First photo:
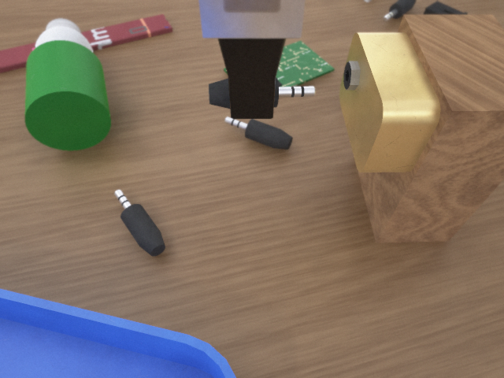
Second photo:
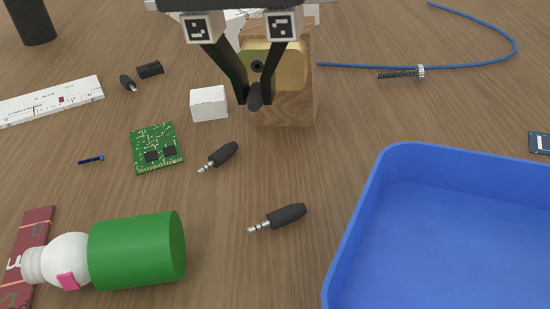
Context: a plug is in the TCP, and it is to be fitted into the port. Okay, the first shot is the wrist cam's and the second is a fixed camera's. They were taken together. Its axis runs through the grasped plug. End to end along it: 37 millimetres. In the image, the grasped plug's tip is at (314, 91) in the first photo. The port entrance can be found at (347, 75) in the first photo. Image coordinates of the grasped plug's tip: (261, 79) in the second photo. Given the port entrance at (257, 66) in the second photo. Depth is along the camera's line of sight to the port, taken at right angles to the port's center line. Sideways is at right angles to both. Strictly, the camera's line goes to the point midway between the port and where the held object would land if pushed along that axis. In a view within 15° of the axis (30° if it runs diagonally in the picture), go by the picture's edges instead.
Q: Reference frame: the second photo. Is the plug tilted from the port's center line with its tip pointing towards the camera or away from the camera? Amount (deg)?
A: Away, 5 degrees
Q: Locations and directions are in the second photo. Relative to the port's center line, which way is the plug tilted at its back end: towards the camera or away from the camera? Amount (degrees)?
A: Towards, 5 degrees
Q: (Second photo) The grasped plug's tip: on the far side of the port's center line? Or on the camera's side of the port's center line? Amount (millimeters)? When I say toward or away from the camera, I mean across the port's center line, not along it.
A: Far side, 0.5 mm
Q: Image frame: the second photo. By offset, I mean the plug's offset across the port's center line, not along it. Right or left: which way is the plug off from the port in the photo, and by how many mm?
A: Right, 5.5 mm
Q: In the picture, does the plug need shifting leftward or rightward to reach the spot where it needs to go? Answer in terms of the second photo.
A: It needs shifting leftward.
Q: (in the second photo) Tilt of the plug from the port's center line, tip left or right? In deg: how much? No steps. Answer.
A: Left, 3 degrees
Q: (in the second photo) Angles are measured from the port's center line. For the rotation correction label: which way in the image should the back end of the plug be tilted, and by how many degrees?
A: Left, 3°
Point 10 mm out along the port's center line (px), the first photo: (319, 76)
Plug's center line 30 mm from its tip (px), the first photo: (230, 93)
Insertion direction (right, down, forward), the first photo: [1.00, -0.02, 0.04]
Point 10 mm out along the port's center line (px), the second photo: (254, 73)
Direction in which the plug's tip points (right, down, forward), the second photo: [0.09, -0.58, 0.81]
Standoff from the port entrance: 11.9 mm
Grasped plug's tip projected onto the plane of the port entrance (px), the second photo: (264, 70)
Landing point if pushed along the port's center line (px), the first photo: (347, 91)
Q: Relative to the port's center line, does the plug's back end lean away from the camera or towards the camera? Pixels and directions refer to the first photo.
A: Towards
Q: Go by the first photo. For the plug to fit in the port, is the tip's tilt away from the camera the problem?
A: Yes
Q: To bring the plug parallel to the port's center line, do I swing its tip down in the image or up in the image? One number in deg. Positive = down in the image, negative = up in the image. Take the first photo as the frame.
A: 1
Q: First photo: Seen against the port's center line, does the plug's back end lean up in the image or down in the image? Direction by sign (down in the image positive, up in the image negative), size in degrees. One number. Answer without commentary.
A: 1
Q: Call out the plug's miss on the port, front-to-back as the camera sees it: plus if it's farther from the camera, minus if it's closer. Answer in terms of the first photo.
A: -1.8 mm
